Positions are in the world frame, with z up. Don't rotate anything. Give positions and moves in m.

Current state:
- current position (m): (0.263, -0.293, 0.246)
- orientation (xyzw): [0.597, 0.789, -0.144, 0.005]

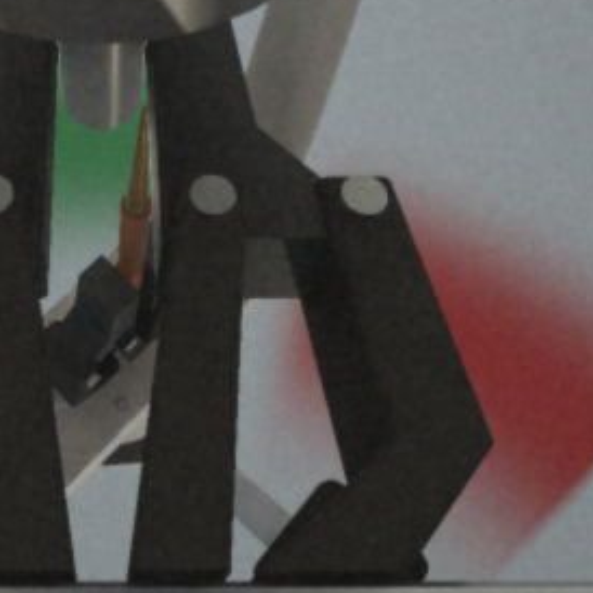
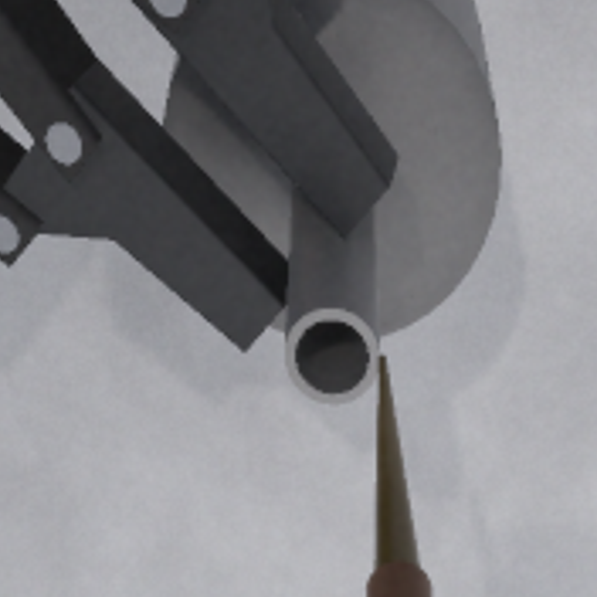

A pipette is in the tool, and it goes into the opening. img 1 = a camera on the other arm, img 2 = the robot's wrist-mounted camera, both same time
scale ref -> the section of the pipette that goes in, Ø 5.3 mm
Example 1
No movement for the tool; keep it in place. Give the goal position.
(0.263, -0.293, 0.246)
